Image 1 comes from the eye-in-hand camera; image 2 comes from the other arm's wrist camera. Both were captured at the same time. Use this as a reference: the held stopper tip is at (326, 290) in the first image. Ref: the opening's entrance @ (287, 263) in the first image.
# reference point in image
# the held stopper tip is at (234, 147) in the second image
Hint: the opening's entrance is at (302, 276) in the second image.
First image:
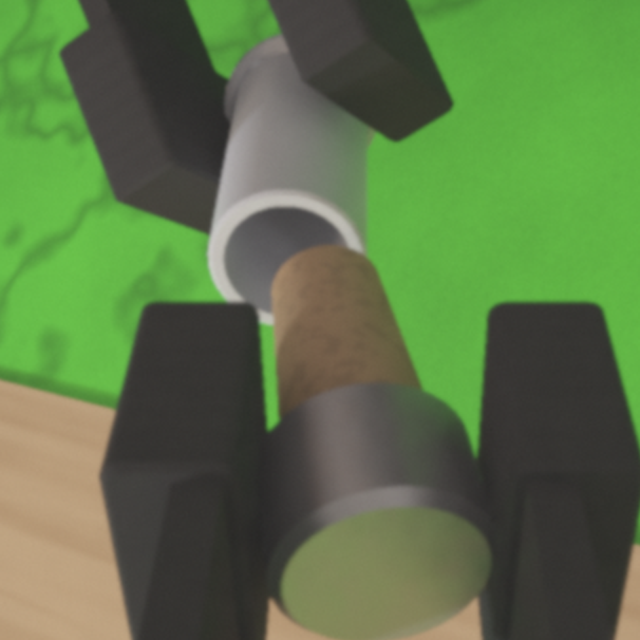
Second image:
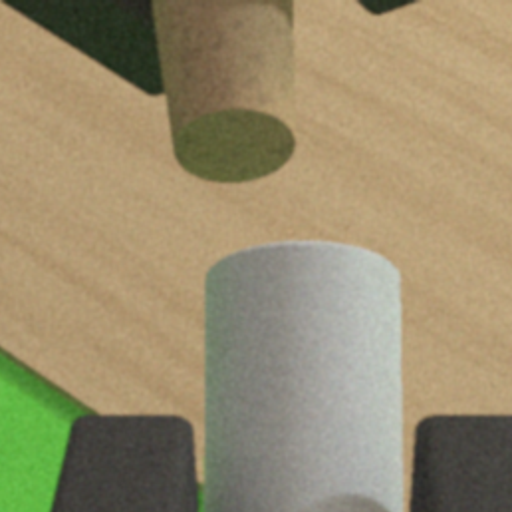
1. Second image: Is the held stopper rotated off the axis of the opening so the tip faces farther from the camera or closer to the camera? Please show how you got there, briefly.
Tip at (234, 147)
10 mm back along its center line: (226, 47)
If it were straight, that would be at (234, 35)
The difference has a component of 10.0 px farther from the camera
At about 6.36 px/mm, that's 10.0 / 6.36 = 1.6 mm
Its back end leans asin(1.6 / 10) = 9° that way, so its tip points closer to the camera
So: closer
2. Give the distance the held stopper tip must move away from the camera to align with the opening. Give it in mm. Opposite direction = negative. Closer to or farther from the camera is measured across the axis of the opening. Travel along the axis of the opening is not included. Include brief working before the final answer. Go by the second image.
The second image: tip at (234, 147), opening at (302, 276)
The first image: tip at (326, 290), opening at (287, 263)
Let g be the gap along the axis, d the offset away from the second image's camera, and s the offset to the right in the second image
s ≈ -5.7 mm
In the second image it looks 10.6 mm out along the axis: 0.94 g - 0.35 d - 0.01 s = 10.6
In the first image it looks 2.1 mm out along the axis: 0.52 g + 0.63 d + 0.57 s = 2.1
Solving: g = 11.0 mm, d = -0.6 mm
So: 0.6
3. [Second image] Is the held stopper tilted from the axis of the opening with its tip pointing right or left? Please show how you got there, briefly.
Tip at (234, 147)
10 mm back along its center line: (226, 47)
If it were straight, that would be at (234, 35)
The difference has a component of 8.7 px left
At about 11.65 px/mm, that's 8.7 / 11.65 = 0.7 mm
Its back end leans asin(0.7 / 10) = 4° that way, so its tip points right
So: right
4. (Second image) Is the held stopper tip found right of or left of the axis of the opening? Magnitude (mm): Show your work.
Tip at (234, 147), opening at (302, 276)
Gap along the axis ≈ 11.0 mm
Pushed straight in, it lands at (234, 274)
Its miss has a component of 68.2 px left
Scale that way ≈ 11.95 px/mm
Offset = 68.2 / 11.95 = 5.7 mm
So: left, 5.7 mm
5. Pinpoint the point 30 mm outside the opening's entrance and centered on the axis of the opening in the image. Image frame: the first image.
(270, 450)
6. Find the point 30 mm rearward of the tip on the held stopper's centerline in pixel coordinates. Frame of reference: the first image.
(376, 527)
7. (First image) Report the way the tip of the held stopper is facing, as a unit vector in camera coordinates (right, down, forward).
[-0.17, -0.71, 0.68]
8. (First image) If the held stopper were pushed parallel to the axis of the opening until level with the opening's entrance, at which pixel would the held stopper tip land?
(329, 231)
